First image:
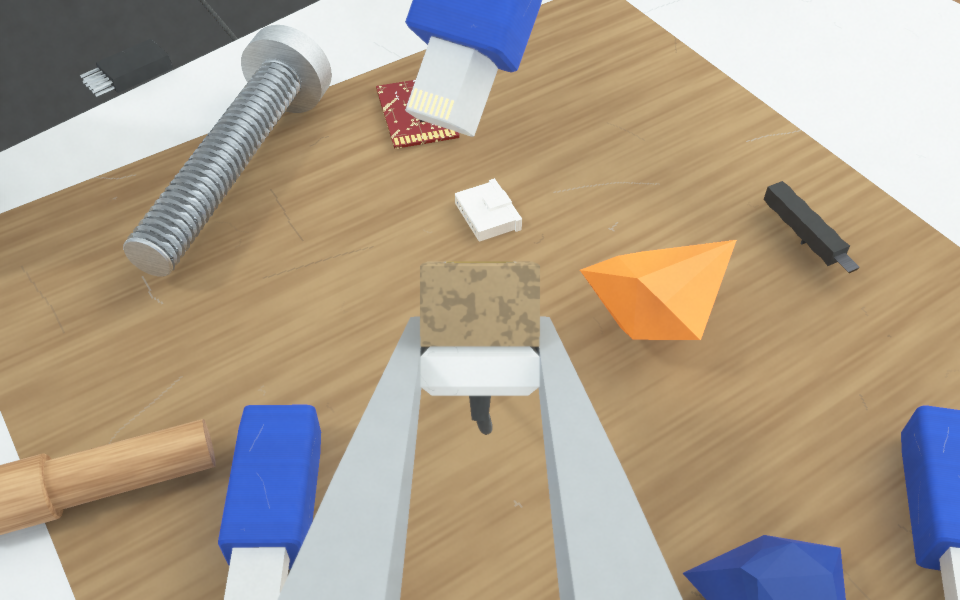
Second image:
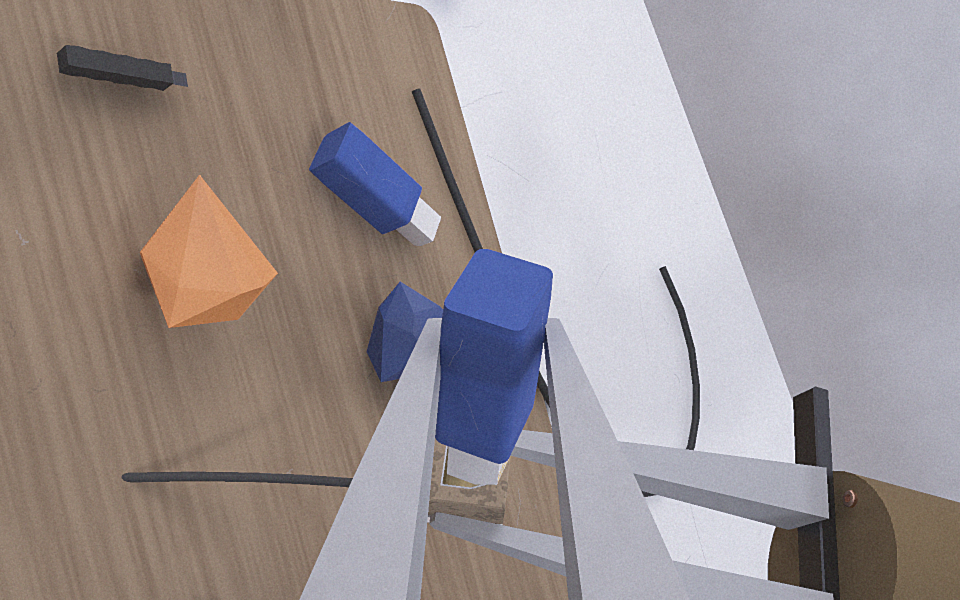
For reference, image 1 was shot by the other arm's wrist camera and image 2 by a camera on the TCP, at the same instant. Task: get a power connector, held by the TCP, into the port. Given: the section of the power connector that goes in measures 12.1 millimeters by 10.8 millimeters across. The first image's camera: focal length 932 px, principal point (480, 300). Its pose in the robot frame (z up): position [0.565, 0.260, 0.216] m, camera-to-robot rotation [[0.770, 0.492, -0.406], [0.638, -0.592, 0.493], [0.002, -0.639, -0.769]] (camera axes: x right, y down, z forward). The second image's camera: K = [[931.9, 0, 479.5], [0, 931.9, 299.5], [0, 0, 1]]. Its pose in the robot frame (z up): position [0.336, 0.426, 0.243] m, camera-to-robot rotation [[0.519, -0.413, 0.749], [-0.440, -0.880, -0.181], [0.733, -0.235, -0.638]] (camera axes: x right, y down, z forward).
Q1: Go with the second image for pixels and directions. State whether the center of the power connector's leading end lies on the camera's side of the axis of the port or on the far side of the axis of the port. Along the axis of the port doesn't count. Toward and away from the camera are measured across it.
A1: Camera's side

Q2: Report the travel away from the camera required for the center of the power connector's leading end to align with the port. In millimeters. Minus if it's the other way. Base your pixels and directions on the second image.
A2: 8.3

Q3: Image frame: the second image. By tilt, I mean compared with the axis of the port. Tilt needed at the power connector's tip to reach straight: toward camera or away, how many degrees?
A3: Away, 20°

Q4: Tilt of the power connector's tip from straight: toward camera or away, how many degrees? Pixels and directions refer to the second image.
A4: Toward, 20°
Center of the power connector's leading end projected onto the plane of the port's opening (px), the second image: (478, 495)
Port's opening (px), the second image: (469, 461)
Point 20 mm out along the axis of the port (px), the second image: (469, 434)

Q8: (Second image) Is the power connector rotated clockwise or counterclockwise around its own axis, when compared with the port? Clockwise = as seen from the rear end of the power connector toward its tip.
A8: Clockwise
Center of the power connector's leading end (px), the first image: (436, 122)
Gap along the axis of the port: 25.8 mm
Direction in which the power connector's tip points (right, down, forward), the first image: [-0.34, 0.94, 0.07]
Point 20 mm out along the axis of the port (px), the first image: (480, 155)
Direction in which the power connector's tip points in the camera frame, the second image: [-0.07, 0.73, 0.68]
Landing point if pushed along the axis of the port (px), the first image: (436, 262)
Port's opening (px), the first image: (480, 262)
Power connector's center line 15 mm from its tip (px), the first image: (463, 43)
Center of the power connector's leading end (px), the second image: (480, 462)
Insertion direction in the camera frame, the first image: [0.00, 1.00, 0.06]

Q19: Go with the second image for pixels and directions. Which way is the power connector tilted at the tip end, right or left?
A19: Left
